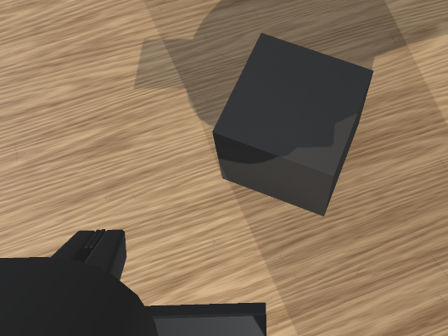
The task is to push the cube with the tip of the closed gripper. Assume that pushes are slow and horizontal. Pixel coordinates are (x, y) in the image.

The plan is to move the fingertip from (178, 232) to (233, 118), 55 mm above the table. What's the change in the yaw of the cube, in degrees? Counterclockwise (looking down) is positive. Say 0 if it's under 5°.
-16
